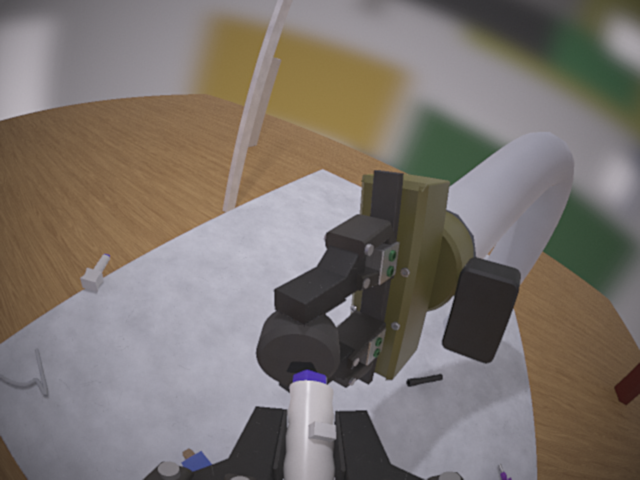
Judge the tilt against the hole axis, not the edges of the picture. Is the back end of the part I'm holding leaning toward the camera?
No.
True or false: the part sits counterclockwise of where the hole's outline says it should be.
False.
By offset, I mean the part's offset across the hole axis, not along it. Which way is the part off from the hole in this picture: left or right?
right
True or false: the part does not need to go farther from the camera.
False
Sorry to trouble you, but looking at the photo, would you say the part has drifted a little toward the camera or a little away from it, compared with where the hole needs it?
toward
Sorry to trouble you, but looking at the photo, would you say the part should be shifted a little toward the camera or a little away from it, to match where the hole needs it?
away
